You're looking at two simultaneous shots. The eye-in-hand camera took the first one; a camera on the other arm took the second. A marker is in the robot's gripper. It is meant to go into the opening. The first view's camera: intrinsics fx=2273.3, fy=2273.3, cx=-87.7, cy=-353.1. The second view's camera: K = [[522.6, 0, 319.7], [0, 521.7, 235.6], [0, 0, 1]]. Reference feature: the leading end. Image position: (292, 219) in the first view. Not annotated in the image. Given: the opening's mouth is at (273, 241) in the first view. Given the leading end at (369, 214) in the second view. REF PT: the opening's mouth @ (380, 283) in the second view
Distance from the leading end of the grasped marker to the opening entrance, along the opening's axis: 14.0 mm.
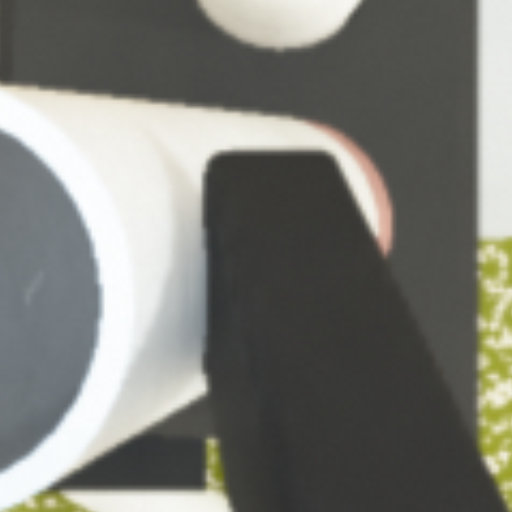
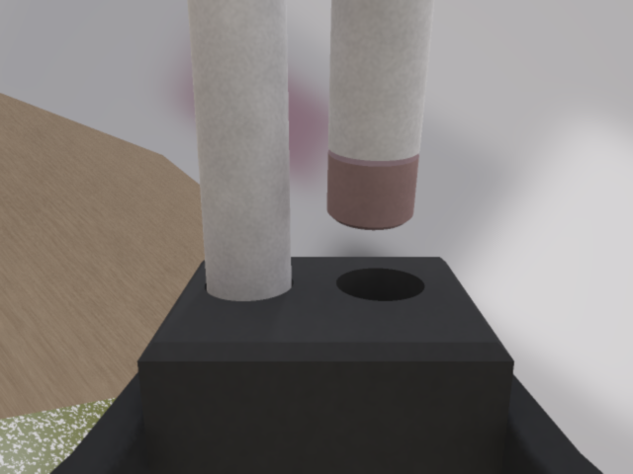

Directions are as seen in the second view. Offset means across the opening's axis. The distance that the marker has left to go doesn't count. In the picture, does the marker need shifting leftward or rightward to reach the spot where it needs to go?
It needs shifting rightward.

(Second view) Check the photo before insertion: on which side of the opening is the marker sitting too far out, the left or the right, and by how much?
The left, 2.5 mm

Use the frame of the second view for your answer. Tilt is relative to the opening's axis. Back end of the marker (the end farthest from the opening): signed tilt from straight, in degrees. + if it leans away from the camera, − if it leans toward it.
-8°

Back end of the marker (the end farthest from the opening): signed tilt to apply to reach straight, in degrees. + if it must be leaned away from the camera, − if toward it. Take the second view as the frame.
8°

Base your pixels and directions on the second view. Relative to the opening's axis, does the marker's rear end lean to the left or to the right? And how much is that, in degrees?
2 deg right

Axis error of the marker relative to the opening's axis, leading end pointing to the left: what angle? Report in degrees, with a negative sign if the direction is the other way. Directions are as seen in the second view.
+2

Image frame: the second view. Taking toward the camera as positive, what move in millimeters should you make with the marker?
1.1 mm

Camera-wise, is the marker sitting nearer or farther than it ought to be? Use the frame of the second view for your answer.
farther
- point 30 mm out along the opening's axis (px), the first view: (278, 253)
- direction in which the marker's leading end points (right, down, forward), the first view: [0.29, 0.21, 0.94]
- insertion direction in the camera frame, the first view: [0.14, 0.22, 0.96]
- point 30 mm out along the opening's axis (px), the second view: (385, 133)
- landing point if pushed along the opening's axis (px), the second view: (367, 280)
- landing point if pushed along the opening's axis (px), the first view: (289, 216)

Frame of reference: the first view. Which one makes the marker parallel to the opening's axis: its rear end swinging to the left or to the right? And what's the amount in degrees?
9 deg right
